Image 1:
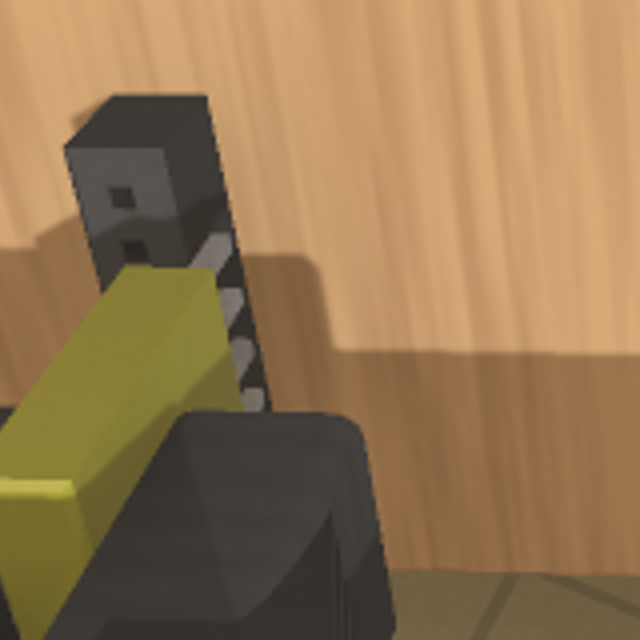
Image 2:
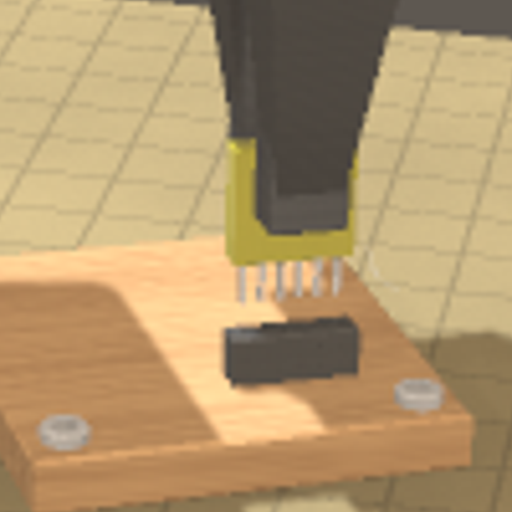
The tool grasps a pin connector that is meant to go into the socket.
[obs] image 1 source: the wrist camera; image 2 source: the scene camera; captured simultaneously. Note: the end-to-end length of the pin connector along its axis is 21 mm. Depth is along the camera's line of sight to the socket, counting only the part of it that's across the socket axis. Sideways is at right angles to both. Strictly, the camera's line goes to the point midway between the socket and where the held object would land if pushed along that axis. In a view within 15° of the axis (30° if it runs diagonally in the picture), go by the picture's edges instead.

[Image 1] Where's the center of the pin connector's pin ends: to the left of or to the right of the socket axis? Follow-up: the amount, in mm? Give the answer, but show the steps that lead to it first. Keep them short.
Tip at (250,371), socket at (153,329)
Gap along the axis ≈ 1.8 mm
Pushed straight in, it lands at (261,351)
Its miss has a component of 102.9 px right
Scale that way ≈ 23.05 px/mm
Offset = 102.9 / 23.05 = 4.5 mm
Final answer: Right, 4.5 mm
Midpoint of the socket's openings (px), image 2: (292,327)
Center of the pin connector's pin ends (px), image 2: (288,297)
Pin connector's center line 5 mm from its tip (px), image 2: (289,261)
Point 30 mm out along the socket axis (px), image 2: (298,104)
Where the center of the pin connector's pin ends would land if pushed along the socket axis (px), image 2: (288,310)
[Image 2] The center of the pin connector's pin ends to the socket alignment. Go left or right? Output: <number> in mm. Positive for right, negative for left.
+0.6
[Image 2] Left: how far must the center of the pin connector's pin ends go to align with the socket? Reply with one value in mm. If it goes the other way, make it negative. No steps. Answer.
-0.6
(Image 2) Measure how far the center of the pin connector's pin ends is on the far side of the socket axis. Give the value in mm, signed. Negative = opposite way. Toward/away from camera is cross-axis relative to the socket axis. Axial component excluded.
+4.9
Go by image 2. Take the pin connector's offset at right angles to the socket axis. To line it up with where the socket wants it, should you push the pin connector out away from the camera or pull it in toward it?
Pull in
